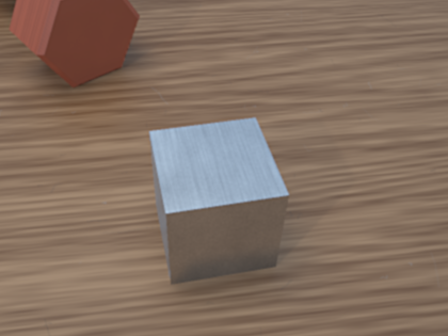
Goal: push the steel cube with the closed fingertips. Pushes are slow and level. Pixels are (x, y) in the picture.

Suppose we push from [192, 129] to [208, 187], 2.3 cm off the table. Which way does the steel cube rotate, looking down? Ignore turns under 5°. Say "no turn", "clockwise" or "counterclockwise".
no turn
